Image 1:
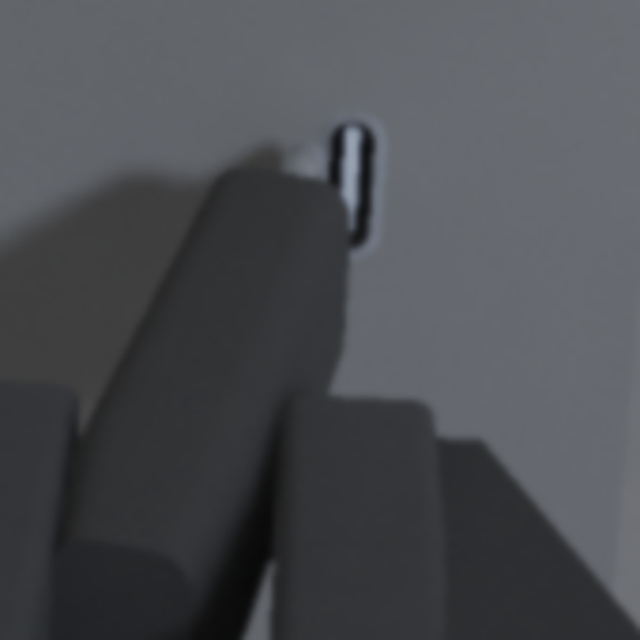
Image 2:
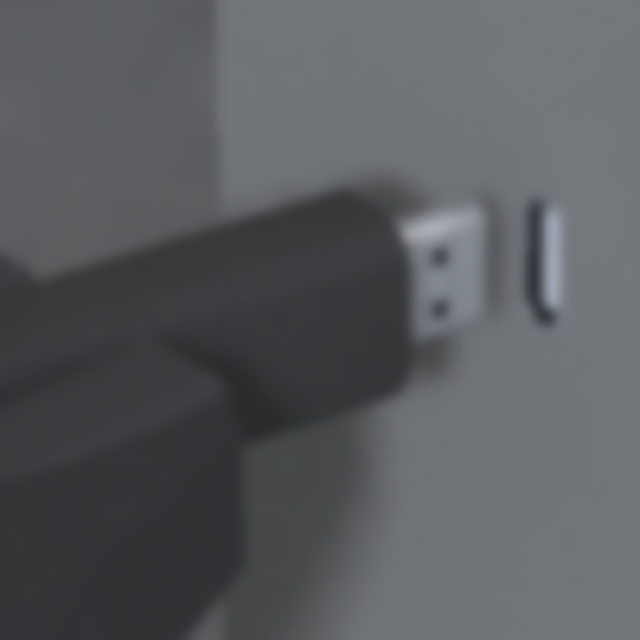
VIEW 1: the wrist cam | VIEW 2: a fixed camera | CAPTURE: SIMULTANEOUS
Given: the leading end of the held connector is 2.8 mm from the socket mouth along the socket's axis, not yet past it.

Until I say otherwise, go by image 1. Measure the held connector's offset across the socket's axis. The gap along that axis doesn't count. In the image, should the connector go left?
No

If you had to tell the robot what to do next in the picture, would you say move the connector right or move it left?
I'd say move it right.

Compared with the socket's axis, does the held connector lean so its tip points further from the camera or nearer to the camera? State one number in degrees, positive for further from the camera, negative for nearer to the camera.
1

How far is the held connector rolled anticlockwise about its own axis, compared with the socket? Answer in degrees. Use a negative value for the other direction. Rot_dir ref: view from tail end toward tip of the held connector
0

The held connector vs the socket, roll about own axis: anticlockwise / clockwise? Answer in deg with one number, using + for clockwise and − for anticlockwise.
0

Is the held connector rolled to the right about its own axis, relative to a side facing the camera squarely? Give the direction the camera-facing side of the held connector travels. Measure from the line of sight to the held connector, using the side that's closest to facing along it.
No

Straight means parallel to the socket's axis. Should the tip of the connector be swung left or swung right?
It should be swung left.

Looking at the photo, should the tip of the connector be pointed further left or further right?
It should be pointed further left.
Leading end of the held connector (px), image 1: (305, 203)
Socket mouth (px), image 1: (350, 186)
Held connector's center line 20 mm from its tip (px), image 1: (220, 402)
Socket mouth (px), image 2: (542, 263)
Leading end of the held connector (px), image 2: (476, 258)
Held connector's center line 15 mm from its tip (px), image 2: (262, 325)
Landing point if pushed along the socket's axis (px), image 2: (511, 242)
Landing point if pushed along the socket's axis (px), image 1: (305, 179)

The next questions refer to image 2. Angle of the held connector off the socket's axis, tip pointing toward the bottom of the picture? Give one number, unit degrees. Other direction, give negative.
7

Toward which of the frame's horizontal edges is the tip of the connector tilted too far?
Toward the bottom edge
